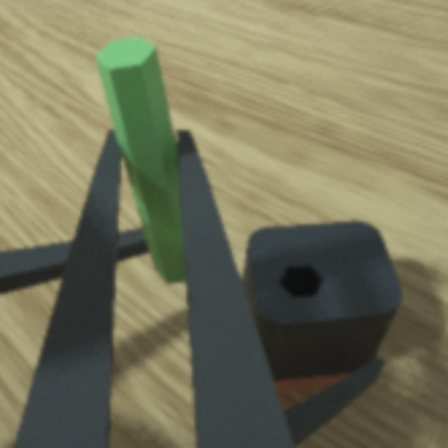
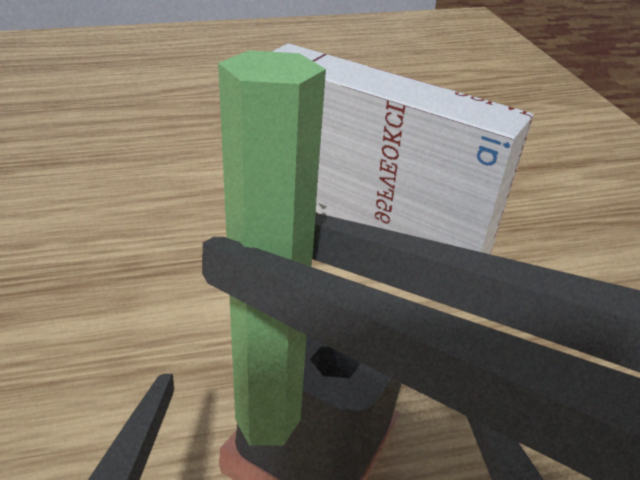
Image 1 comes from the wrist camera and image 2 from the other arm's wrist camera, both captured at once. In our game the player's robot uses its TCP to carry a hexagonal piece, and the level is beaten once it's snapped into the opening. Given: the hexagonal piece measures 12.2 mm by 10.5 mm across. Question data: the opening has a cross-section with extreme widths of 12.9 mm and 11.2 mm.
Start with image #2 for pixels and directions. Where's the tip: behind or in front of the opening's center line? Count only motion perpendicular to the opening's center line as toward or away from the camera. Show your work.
Image #2: tip at [267, 419], opening at [335, 361]
Image #1: tip at [178, 267], opening at [301, 281]
Let g be the gap along the axis, d the offset away from image #2's camera, and s the offset to the right in image #2
s ≈ -12.0 mm
In image #2 it looks -13.1 mm out along the axis: 0.77 g + 0.64 d + 0.04 s = -13.1
In image #1 it looks -31.2 mm across the axis (right is positive): 0.73 d + 0.68 s = -31.2
Solving: g = 9.8 mm, d = -31.6 mm
Final answer: In front

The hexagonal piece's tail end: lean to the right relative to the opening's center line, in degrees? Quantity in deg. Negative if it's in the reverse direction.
-4

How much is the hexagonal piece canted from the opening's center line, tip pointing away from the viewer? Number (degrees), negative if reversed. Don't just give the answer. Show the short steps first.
Tip at [267, 419]
50 mm back along its center line: [270, 190]
If it were straight, that would be at [302, 169]
The difference has a component of 21.9 px toward the viewer
At about 2.73 px/mm, that's 21.9 / 2.73 = 8.0 mm
Its tail end leans asin(8.0 / 50) = 9° that way, so its tip points away from the viewer
Final answer: +9

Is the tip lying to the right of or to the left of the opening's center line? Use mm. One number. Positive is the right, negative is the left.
-12.0

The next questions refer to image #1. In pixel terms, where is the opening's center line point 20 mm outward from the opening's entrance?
[313, 233]

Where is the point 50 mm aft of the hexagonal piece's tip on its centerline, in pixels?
[141, 118]

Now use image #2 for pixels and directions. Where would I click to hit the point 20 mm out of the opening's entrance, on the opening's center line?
[348, 295]

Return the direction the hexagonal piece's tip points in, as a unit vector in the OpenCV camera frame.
[-0.07, 0.80, 0.59]

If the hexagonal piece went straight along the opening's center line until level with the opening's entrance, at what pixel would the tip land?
[262, 455]

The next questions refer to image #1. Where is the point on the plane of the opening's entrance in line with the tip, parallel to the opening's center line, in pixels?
[177, 289]

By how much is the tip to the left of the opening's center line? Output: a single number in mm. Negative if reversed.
+32.8

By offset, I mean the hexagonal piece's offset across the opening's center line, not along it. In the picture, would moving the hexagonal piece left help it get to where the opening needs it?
No
